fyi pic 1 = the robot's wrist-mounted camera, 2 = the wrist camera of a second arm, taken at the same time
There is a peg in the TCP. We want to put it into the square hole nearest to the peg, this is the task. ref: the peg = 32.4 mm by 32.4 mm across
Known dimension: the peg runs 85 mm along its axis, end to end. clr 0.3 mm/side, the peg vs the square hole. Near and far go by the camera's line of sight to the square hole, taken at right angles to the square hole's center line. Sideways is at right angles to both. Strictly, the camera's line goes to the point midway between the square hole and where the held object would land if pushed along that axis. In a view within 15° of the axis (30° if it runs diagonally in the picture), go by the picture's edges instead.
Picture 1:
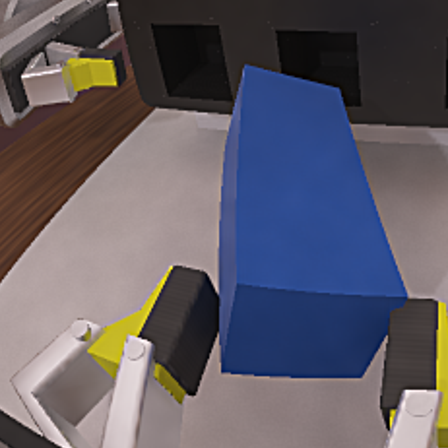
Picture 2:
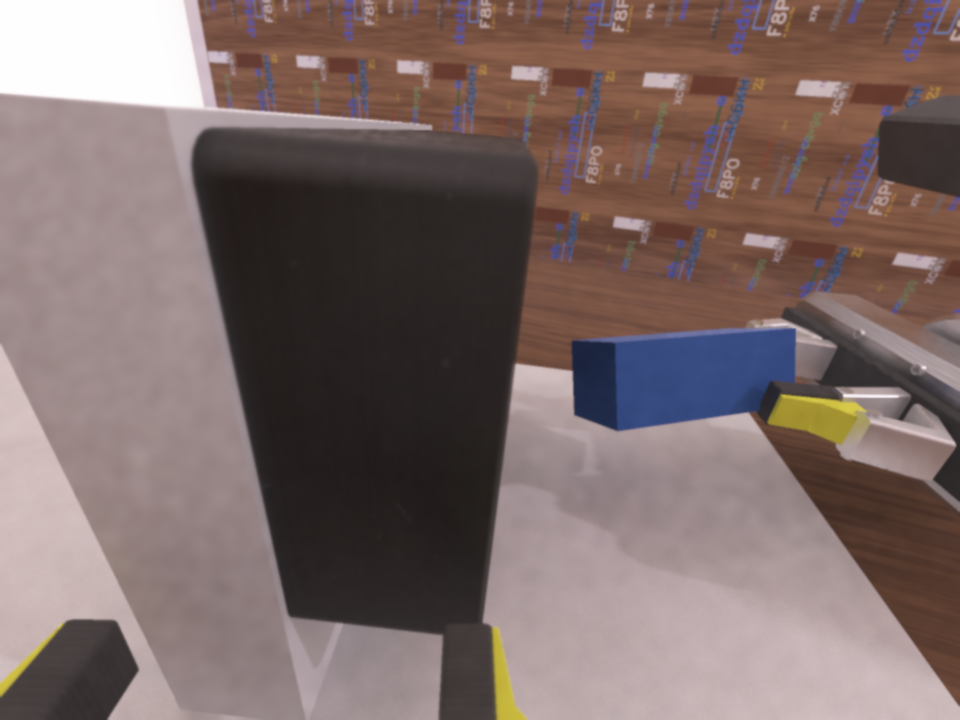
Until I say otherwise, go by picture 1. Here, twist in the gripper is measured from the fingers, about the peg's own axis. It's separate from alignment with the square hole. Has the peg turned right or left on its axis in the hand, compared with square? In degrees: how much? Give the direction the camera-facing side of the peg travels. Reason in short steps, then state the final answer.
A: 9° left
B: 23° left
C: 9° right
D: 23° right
Across its tip, its midline runs from (233, 107) to (324, 128)
Square in the fingers, that would run from (233, 124) to (326, 112)
So it's rolled about 23° right
Final answer: D
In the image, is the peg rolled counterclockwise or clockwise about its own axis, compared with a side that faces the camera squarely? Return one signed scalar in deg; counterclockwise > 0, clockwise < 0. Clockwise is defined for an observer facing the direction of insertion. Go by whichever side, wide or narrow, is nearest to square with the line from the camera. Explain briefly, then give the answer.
Across its tip, its midline runs from (233, 107) to (324, 128)
Square to the camera, that would run from (233, 120) to (327, 116)
So it's rolled about 18° clockwise
Final answer: -18
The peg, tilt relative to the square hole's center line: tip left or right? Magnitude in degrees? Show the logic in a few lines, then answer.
Tip at (280, 118)
50 mm back along its center line: (289, 222)
If it were straight, that would be at (222, 224)
The difference has a component of 58.3 px right
At about 3.96 px/mm, that's 58.3 / 3.96 = 14.7 mm
Its tail end leans asin(14.7 / 50) = 17° that way, so its tip points left
Final answer: left, 17°
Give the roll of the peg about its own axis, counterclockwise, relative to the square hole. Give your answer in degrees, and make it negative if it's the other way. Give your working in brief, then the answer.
Across its tip, its midline runs from (233, 107) to (324, 128)
Matched to the square hole, that would run from (233, 124) to (326, 112)
So it's rolled about 24° clockwise
Final answer: -24
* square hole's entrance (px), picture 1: (318, 69)
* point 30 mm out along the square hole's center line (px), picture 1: (296, 110)
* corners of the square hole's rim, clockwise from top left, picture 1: (275, 29), (356, 32), (361, 107), (285, 102)
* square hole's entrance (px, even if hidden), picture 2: (502, 368)
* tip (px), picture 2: (592, 382)
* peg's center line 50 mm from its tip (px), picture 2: (696, 371)
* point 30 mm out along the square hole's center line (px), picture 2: (576, 375)
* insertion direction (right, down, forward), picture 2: [-0.99, -0.10, 0.03]
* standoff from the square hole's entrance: 35.7 mm
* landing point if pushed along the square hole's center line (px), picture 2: (502, 373)
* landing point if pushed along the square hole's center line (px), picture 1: (309, 69)
